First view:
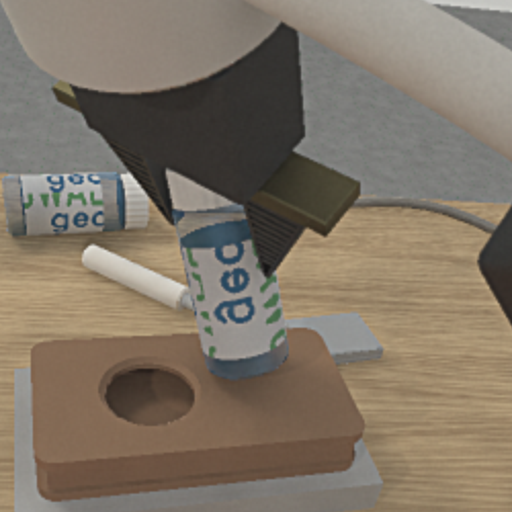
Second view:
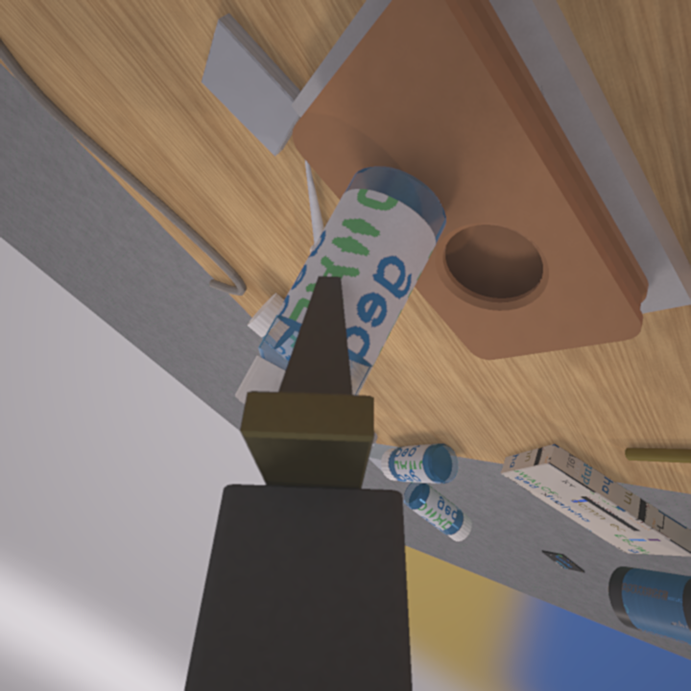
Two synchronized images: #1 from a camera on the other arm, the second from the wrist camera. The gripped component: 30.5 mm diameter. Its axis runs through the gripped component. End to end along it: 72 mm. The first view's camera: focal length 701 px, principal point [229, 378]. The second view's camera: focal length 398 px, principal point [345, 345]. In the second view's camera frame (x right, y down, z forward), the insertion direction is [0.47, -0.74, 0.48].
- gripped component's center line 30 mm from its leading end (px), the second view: [354, 286]
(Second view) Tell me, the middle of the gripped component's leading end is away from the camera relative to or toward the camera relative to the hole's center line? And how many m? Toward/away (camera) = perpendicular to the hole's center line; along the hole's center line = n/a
toward, 0.0129 m
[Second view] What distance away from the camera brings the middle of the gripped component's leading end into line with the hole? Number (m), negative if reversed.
0.0129
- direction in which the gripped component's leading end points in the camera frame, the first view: [0.18, 0.88, 0.45]
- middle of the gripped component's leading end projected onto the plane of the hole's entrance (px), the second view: [408, 188]
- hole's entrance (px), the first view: [150, 389]
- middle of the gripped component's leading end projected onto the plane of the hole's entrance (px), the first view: [246, 372]
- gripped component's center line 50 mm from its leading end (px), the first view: [222, 228]
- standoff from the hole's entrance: 0.0052 m
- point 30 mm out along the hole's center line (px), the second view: [456, 338]
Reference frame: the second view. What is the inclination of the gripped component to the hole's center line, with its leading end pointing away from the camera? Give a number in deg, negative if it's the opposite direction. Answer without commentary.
-22
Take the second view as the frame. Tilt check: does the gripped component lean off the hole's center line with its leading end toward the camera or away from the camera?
toward
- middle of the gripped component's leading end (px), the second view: [401, 198]
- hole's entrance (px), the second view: [488, 270]
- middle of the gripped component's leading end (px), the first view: [248, 362]
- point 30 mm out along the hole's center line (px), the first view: [154, 321]
